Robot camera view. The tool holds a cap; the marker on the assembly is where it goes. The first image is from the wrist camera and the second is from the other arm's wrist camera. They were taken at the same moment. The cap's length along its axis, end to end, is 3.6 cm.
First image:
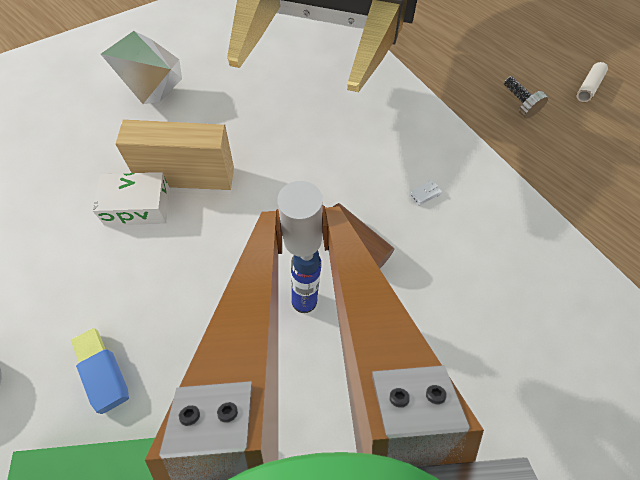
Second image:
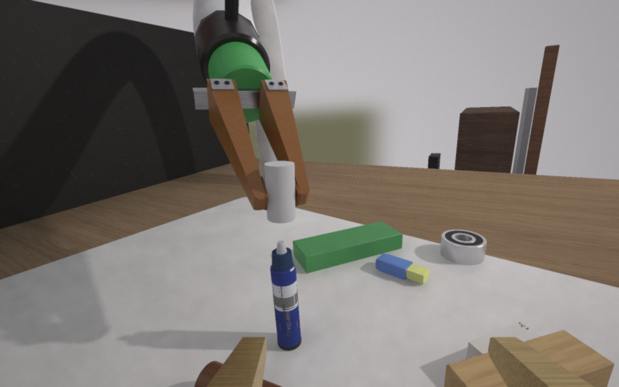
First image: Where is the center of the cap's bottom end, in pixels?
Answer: [302, 239]

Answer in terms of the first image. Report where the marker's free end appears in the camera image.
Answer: [307, 248]

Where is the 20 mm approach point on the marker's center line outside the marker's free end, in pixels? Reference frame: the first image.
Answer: [307, 229]

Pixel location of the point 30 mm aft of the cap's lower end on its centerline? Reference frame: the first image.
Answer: [300, 207]

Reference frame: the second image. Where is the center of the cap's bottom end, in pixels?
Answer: [281, 218]

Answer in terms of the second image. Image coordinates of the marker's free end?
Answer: [280, 242]

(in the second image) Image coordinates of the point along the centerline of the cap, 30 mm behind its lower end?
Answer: [279, 173]

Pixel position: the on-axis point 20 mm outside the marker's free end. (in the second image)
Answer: [278, 213]

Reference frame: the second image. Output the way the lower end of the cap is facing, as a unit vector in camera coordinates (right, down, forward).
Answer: [0.01, 0.96, 0.29]

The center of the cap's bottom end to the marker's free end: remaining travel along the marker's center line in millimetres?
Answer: 15.5 mm

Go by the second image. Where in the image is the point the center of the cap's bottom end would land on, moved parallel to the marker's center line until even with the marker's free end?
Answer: [283, 239]

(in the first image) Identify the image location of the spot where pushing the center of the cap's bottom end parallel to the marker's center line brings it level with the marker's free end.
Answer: [302, 253]

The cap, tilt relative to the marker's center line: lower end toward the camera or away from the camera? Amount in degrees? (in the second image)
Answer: toward, 0.5°

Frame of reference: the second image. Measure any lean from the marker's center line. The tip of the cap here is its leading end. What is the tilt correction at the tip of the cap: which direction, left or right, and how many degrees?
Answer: Right, 2.6°

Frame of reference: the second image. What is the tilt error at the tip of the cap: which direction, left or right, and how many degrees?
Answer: Left, 2.6°

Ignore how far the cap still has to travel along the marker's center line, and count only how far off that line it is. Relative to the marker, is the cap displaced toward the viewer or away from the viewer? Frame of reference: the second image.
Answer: Away from the viewer
